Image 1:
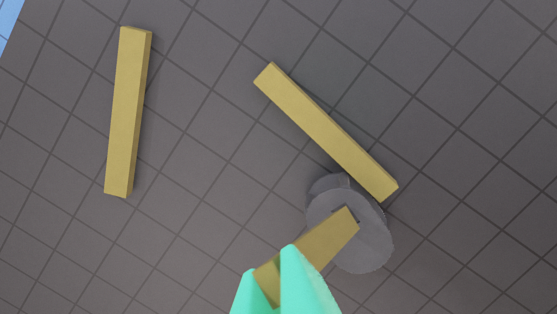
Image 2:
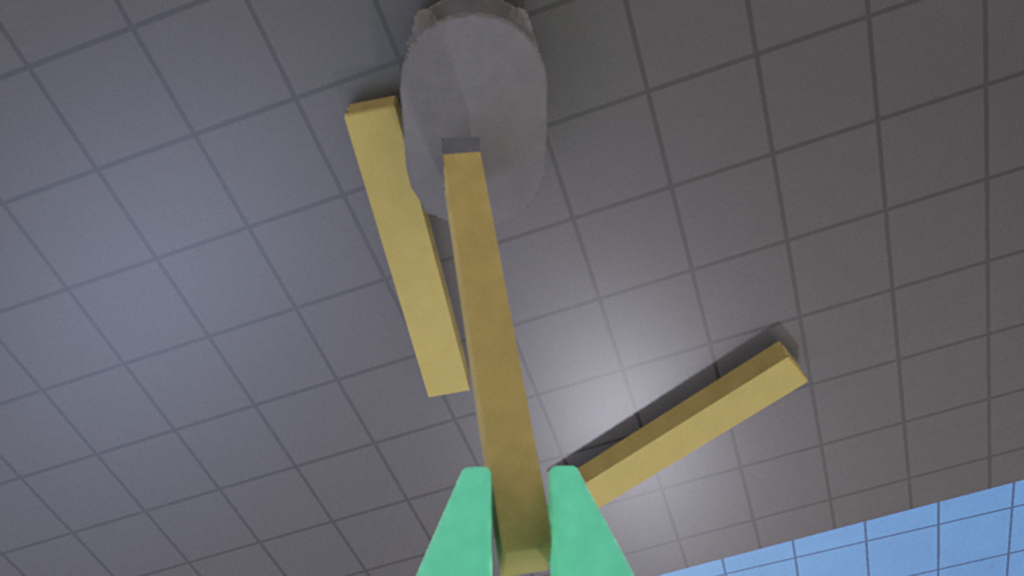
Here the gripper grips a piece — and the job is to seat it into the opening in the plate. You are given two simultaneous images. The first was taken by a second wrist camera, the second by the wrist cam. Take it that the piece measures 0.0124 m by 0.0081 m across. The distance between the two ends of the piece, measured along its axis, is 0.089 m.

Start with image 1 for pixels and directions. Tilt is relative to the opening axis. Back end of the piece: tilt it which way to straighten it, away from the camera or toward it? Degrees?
Away from the camera, 16.2°

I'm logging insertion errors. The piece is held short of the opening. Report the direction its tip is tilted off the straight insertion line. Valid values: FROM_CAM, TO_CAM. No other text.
FROM_CAM

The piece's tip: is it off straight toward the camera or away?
Away, by 16.2°.

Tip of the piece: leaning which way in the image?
Right

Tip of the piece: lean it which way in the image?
Left
